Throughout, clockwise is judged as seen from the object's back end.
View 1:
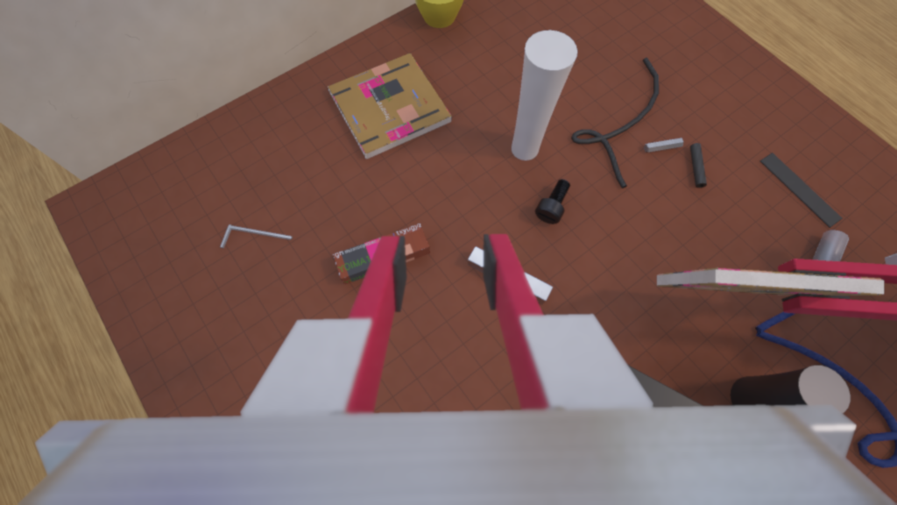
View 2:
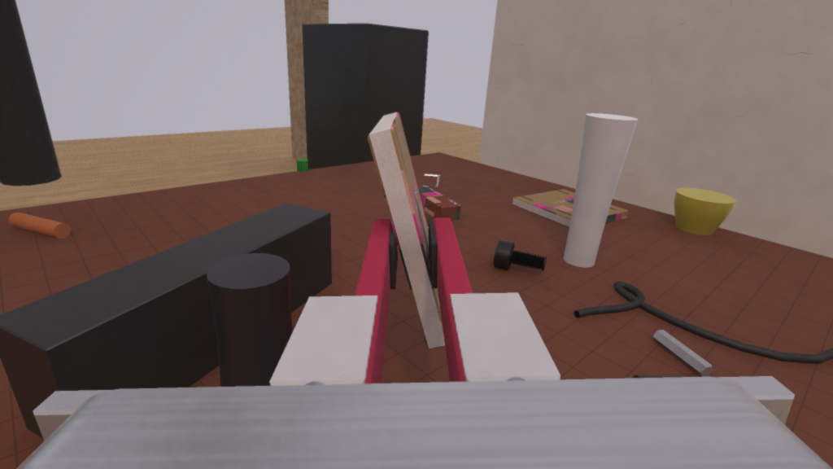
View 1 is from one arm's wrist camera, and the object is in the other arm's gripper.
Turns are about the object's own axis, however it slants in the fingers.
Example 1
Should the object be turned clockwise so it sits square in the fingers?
Yes
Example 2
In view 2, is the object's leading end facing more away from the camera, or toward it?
Away
